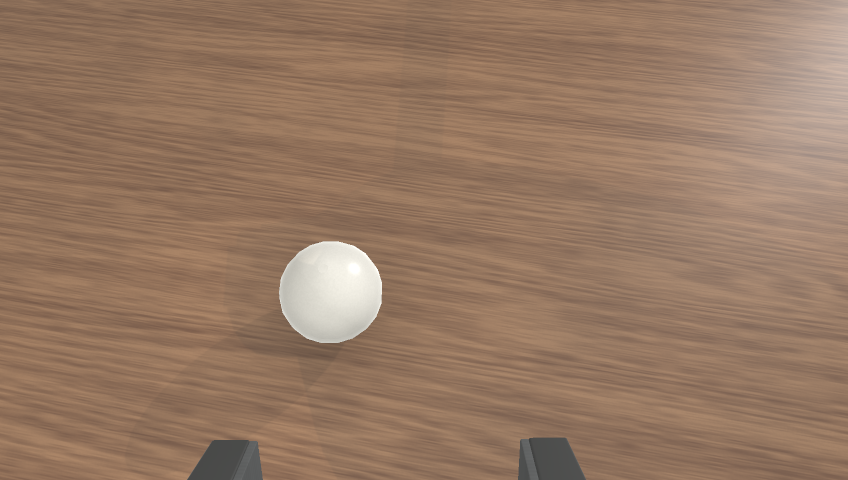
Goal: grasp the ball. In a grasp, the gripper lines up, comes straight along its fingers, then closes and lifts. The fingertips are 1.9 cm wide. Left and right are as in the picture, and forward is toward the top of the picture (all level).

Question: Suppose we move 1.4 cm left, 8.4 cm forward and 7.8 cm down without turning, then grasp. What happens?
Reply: A finger hits the ball on the way in.
